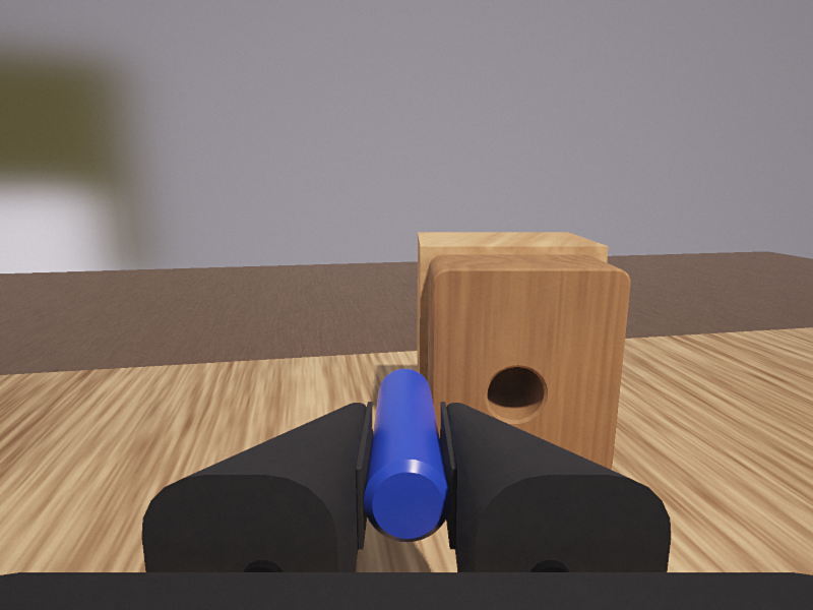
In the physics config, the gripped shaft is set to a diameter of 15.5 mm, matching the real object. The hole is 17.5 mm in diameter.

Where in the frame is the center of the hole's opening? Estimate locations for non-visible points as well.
[516, 395]
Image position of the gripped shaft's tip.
[404, 392]
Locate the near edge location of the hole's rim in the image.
[510, 368]
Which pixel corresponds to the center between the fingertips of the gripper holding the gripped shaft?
[406, 434]
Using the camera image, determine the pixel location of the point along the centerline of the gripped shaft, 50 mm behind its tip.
[406, 461]
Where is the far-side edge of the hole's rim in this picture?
[521, 420]
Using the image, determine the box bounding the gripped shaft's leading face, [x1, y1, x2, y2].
[384, 373, 424, 412]
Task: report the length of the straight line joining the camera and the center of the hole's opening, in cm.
17.0 cm
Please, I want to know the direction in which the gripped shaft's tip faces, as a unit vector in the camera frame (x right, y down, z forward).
[-0.01, -0.12, 0.99]
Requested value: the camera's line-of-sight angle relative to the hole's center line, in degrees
26°
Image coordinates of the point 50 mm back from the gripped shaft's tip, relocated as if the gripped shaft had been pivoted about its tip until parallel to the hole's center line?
[403, 486]
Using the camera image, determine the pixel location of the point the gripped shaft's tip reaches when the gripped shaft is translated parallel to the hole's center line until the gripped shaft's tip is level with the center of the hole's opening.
[404, 389]
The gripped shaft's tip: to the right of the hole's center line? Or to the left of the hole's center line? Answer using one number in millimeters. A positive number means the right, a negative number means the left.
-32.6
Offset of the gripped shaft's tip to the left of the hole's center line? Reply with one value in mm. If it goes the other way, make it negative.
32.6
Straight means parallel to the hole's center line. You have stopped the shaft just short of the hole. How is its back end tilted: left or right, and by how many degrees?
Right, 2°
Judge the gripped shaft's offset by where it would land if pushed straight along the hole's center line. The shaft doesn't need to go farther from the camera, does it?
Yes, it does.
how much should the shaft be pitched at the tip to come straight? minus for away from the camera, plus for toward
+6°
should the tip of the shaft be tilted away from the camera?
no
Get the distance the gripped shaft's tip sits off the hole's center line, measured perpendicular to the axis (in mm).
34.2 mm
